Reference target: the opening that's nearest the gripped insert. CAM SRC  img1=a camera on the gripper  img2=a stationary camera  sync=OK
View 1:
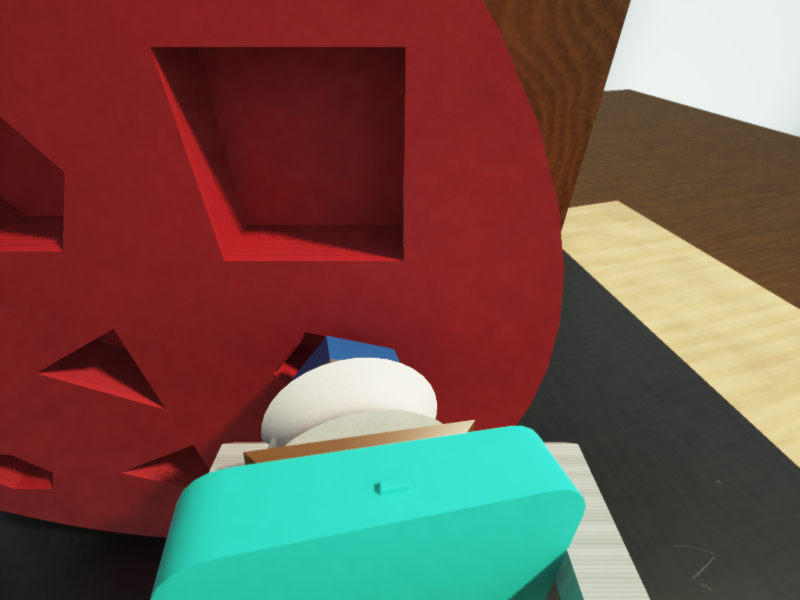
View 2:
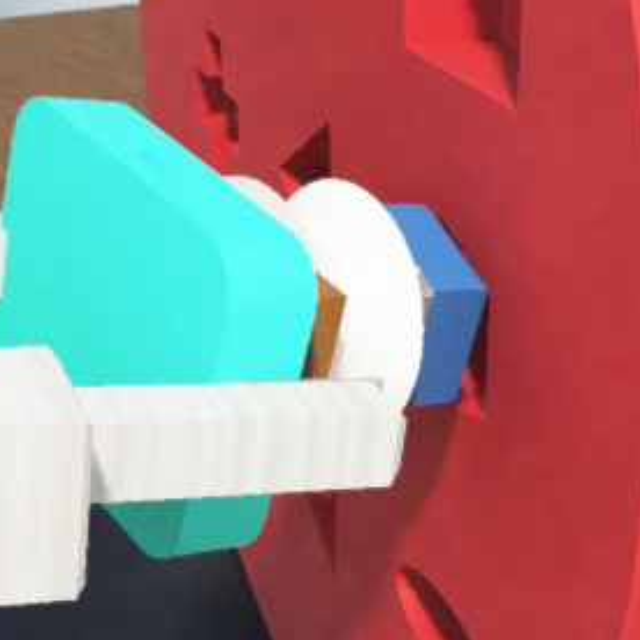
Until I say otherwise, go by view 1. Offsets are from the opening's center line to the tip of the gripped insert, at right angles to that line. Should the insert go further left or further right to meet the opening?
left

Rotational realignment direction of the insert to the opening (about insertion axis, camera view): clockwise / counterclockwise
counterclockwise

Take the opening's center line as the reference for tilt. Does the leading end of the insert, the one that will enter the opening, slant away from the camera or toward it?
away

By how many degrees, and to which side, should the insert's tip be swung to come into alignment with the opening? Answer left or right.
11.8 degrees, right

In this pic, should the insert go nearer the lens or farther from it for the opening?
Farther

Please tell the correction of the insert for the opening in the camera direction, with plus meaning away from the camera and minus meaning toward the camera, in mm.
+6.0 mm

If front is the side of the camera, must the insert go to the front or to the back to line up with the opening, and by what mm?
To the back, 6.0 mm.
